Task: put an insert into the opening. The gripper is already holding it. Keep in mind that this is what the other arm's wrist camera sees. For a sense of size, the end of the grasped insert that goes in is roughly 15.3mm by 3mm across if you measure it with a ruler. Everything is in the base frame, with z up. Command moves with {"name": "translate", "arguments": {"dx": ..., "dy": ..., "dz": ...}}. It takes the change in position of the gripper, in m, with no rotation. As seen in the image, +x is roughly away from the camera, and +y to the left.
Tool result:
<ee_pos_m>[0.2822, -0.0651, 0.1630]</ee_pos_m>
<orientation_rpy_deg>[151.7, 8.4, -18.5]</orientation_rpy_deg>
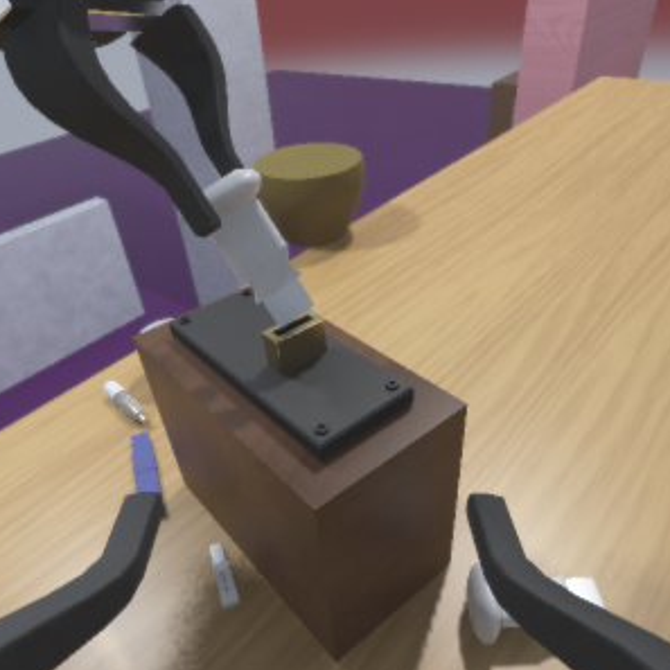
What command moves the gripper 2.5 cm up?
{"name": "translate", "arguments": {"dx": 0.0000, "dy": 0.0000, "dz": 0.0250}}
